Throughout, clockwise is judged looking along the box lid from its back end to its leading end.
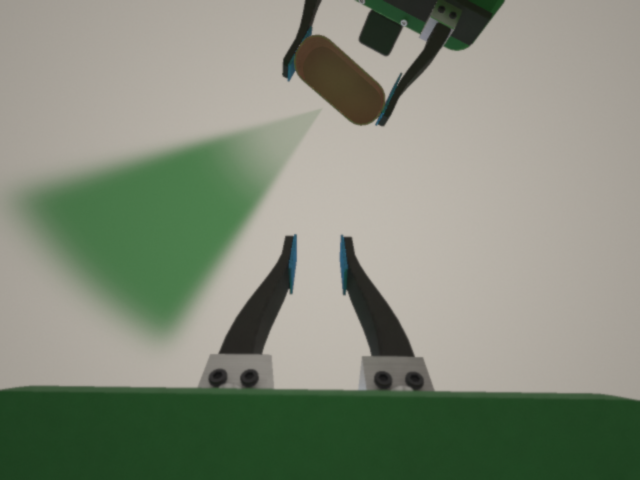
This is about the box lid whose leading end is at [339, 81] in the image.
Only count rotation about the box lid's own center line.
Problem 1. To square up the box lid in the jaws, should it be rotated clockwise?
yes

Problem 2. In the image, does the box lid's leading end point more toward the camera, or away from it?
toward
